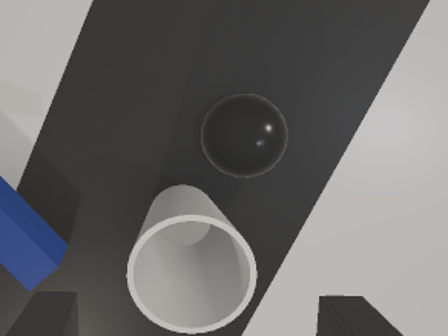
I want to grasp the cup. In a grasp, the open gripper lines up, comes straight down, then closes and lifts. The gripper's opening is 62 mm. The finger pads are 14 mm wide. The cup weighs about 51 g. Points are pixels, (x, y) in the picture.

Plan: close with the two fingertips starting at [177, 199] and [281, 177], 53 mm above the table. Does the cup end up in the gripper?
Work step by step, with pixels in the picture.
Way in: a finger hits the cup at [178, 216].
Answer: No.
